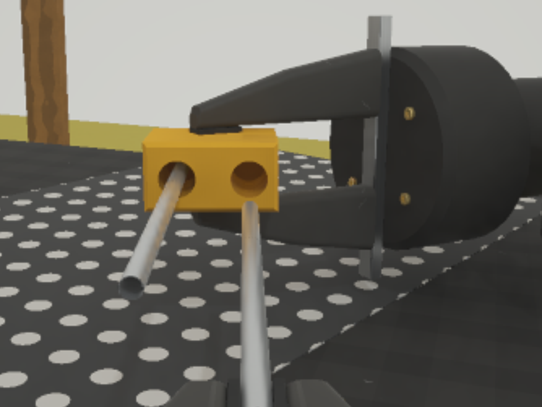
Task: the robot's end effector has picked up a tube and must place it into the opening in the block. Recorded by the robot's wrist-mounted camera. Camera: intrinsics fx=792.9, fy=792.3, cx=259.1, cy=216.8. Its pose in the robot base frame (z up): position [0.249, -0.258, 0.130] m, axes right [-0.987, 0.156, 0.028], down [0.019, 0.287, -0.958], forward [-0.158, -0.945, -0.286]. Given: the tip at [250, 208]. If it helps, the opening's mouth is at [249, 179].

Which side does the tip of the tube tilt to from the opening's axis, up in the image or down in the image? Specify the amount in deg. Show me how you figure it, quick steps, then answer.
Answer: Tip at [250, 208]
50 mm back along its center line: [251, 251]
If it were straight, that would be at [251, 251]
The difference has a component of 0.0 px down in the image
At about 3.62 px/mm, that's 0.0 / 3.62 = 0.0 mm
Its back end leans asin(0.0 / 50) = 0° that way
So: 0°
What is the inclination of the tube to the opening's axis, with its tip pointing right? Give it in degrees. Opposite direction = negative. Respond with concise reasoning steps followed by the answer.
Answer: Tip at [250, 208]
50 mm back along its center line: [251, 251]
If it were straight, that would be at [251, 251]
The difference has a component of 0.0 px left
At about 3.77 px/mm, that's 0.0 / 3.77 = 0.0 mm
Its back end leans asin(0.0 / 50) = 0° that way
So: 0
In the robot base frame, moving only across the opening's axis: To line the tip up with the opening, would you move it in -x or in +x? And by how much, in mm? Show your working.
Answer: Move right ≈ -0.1 mm, along [-0.99, 0.14, 0.03]
Move down in the image ≈ -7.2 mm, along [-0.02, 0.05, -1.00]
x: -0.1 × -0.99 + -7.2 × -0.02 = 0.2 mm
So: +x, 0.2 mm
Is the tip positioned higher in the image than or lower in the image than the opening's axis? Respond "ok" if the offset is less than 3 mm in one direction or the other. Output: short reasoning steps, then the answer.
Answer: Tip at [250, 208], opening at [249, 179]
Gap along the axis ≈ 12.4 mm
Pushed straight in, it lands at [249, 200]
Its miss has a component of 20.7 px down in the image
Scale that way ≈ 2.87 px/mm
Offset = 20.7 / 2.87 = 7.2 mm
So: lower
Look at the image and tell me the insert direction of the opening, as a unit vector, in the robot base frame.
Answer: [-0.14, -0.99, -0.05]
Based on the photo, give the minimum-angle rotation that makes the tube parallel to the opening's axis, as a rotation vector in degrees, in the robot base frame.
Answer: [0, 0, 0]
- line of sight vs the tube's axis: 13°
